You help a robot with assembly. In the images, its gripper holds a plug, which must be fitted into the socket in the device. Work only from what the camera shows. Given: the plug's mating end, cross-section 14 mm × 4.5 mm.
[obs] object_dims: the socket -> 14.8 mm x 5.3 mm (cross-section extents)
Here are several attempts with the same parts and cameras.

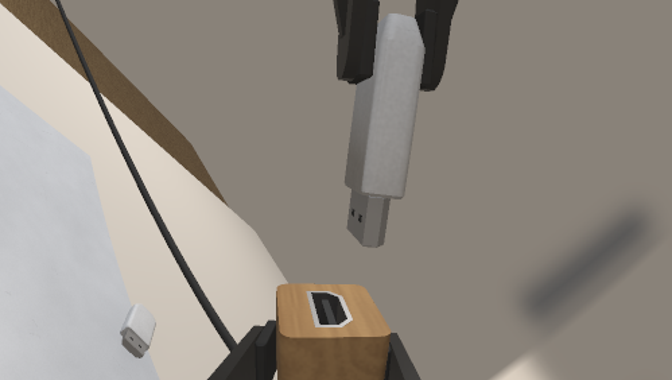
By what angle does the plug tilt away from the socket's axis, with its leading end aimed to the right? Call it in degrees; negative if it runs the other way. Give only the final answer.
-2

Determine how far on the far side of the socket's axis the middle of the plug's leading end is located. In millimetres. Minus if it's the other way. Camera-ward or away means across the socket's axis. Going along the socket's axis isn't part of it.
5

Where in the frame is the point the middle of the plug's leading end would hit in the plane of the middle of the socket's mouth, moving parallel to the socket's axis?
[359, 299]

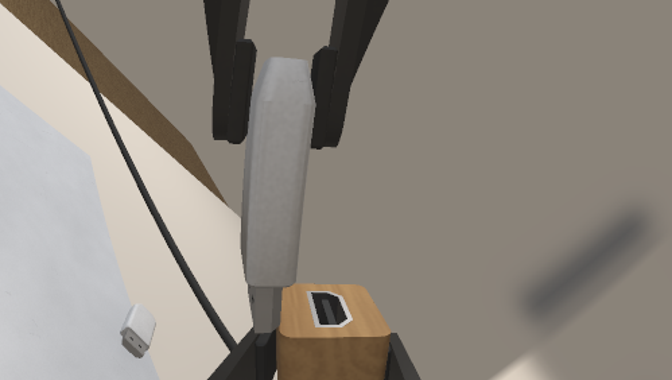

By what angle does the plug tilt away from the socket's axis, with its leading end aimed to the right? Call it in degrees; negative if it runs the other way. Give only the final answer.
-3

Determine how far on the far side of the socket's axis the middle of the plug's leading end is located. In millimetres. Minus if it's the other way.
-5

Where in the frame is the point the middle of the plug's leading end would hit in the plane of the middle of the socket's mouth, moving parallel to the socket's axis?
[263, 316]

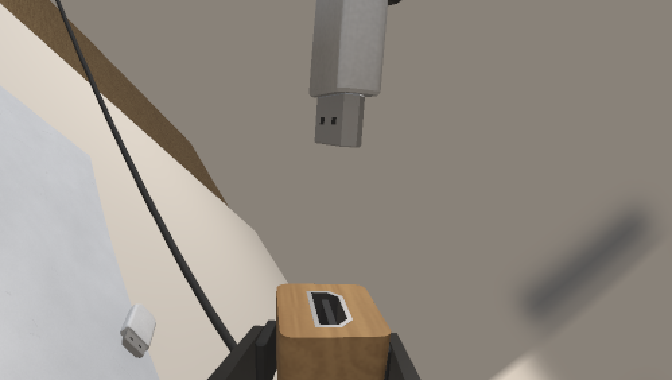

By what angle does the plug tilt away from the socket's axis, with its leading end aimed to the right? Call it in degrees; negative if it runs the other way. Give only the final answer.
1

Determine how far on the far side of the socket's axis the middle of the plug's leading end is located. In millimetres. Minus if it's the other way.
4

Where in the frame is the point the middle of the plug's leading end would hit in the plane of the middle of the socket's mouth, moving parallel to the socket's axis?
[326, 298]

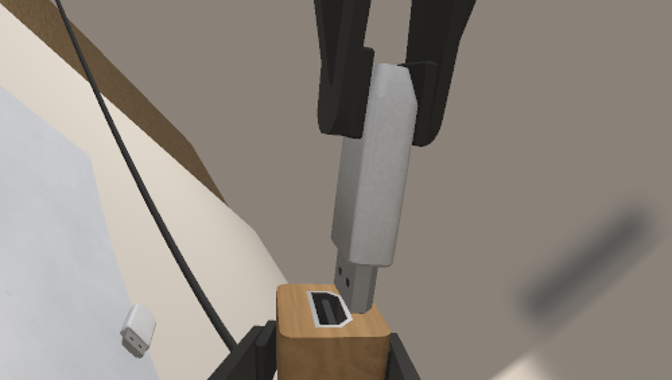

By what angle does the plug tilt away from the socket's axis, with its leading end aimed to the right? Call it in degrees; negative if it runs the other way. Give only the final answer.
-2

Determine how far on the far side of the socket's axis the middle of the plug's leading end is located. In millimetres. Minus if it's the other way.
0

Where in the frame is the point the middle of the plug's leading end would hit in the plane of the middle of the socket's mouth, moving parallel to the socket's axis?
[351, 308]

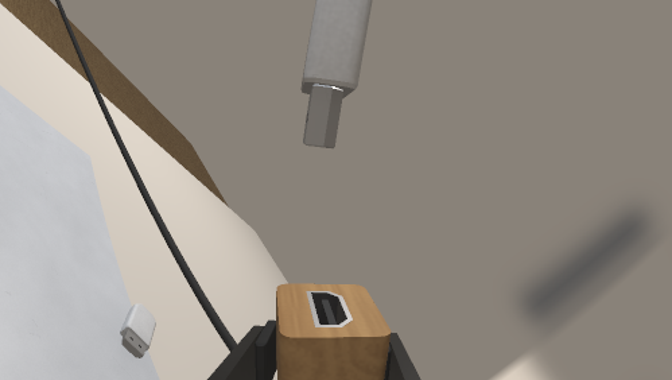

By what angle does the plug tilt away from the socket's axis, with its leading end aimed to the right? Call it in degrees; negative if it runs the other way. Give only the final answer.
-4

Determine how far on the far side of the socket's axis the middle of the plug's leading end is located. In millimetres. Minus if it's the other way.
-4

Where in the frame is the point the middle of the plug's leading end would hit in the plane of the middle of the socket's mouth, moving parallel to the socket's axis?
[307, 316]

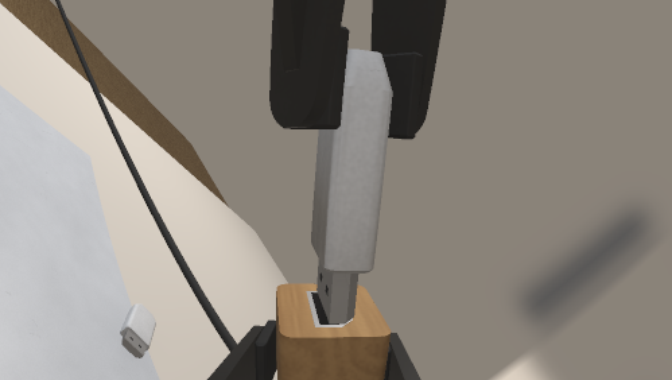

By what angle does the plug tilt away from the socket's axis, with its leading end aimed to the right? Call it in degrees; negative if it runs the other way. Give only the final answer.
0

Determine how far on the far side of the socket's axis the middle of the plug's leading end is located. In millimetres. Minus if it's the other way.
-5

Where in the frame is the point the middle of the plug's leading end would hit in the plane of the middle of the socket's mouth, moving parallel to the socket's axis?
[334, 320]

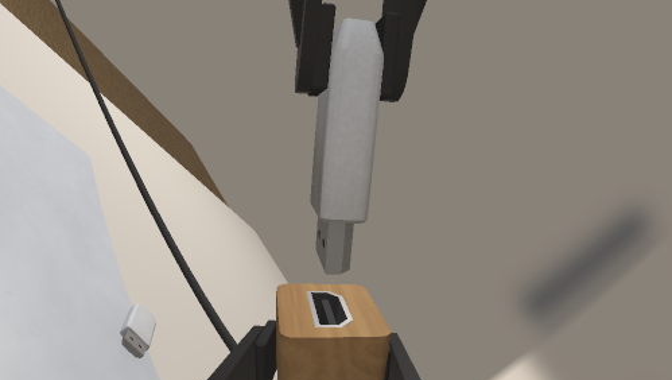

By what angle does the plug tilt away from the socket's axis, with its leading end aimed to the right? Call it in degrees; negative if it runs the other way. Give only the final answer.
0

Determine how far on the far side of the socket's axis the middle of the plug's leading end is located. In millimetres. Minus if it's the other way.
0

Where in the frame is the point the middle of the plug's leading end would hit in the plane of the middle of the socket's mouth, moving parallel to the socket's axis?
[328, 307]

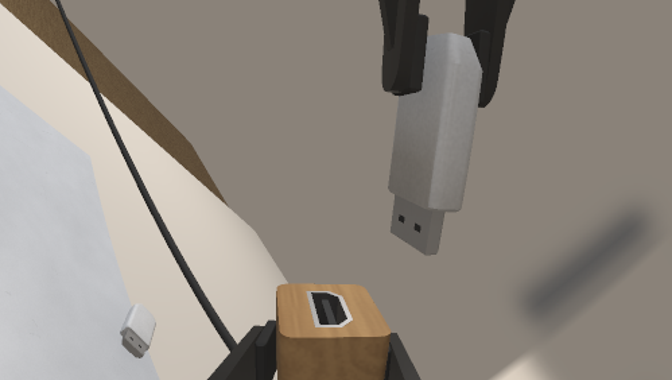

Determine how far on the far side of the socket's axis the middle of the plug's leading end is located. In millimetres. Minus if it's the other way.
11

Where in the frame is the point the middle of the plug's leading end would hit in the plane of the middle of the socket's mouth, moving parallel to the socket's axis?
[408, 294]
